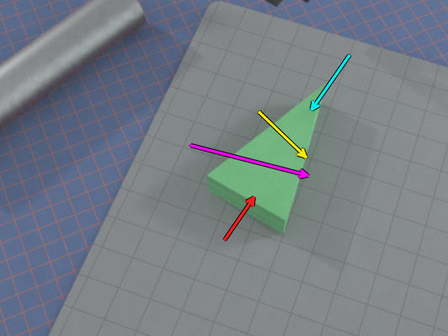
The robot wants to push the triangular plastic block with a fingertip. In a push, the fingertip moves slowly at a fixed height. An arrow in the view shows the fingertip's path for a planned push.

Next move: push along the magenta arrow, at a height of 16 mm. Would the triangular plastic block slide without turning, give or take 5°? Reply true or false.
false
